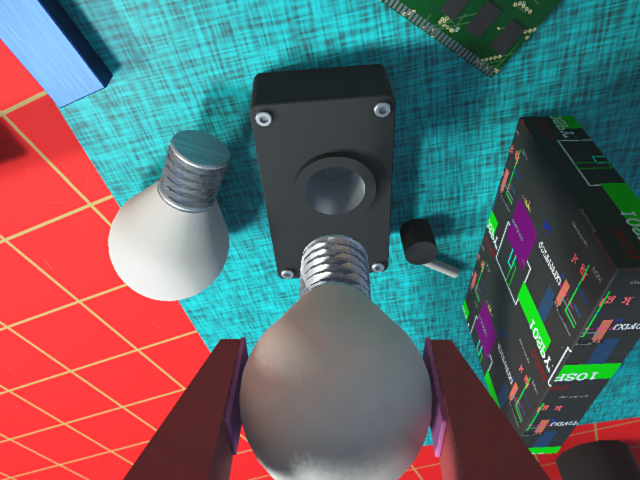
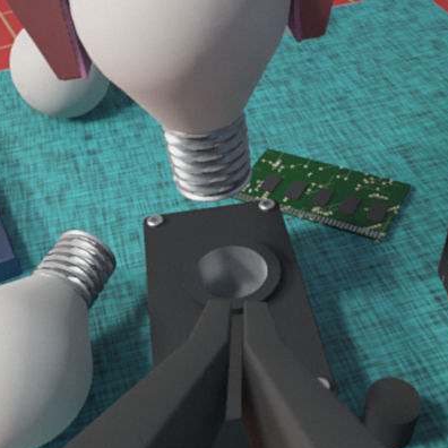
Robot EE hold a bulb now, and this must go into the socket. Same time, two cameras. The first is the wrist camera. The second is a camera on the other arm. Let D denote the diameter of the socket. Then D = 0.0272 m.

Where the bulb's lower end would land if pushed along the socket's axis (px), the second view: [223, 269]
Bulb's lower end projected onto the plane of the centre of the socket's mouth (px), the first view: [328, 189]
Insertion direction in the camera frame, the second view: [0.06, 0.69, 0.72]
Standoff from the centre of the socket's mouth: 43 mm
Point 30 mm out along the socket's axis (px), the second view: [225, 210]
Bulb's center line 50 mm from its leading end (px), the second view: [187, 30]
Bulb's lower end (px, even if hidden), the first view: [334, 257]
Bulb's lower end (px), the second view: [214, 179]
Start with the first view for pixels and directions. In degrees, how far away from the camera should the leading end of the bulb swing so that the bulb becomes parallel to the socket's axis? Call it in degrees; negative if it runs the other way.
-1
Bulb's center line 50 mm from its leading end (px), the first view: [335, 369]
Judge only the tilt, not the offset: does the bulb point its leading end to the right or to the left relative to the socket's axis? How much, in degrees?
Right, 4°
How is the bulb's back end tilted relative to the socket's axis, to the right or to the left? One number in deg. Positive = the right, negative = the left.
-4
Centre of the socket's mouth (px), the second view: [231, 271]
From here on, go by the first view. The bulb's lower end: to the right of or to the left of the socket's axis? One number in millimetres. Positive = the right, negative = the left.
-3
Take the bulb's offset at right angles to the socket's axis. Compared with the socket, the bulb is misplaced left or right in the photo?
Left
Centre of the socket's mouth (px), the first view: [334, 191]
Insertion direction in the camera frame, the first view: [-0.04, -0.68, 0.73]
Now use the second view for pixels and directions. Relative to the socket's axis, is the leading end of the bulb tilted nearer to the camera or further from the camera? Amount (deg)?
Nearer, 1°
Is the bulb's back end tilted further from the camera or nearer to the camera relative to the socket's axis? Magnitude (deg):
Further, 1°
